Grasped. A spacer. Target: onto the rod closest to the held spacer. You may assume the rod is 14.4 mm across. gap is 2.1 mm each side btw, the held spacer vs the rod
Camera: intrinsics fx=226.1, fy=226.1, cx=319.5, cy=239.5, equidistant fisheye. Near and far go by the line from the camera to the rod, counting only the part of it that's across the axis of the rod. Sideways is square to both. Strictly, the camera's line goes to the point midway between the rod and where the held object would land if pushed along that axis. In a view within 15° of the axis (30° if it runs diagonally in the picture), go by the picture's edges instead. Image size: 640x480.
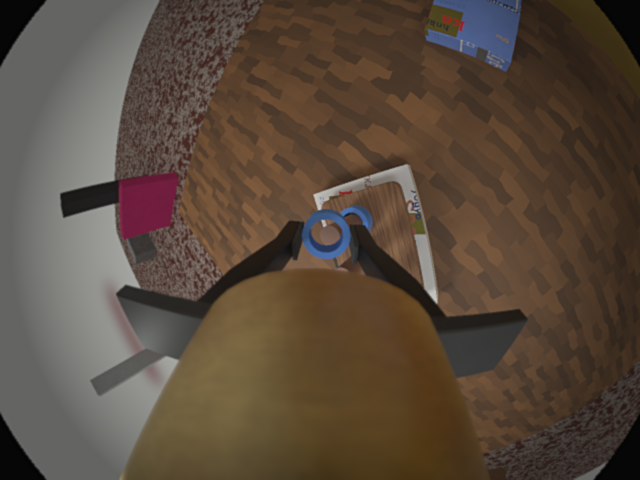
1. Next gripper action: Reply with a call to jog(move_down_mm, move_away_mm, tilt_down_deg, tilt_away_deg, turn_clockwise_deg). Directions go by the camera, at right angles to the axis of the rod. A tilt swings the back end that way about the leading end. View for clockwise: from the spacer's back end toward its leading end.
jog(4.3, 5.9, -13, 24, 0)
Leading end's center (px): (326, 230)
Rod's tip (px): (329, 236)
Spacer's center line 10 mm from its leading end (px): (326, 235)
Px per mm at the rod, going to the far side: 1.3
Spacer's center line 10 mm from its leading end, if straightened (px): (318, 234)
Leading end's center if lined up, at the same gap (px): (322, 240)
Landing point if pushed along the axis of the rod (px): (333, 226)
